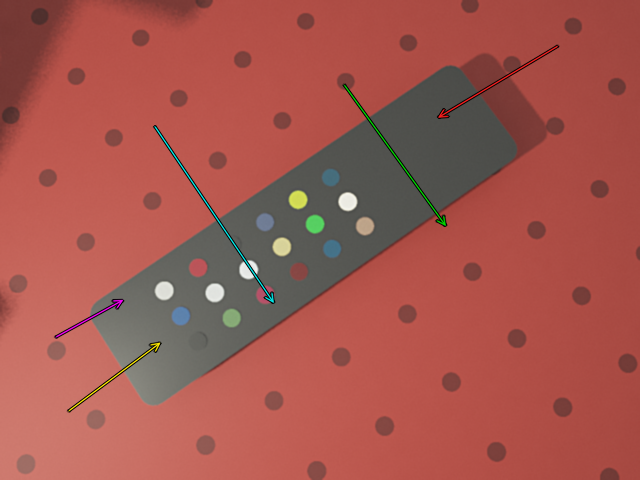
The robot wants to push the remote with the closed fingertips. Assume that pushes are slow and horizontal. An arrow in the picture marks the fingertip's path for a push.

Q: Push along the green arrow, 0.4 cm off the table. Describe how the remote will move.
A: It slides, and turns clockwise by about 35° (seen from above).
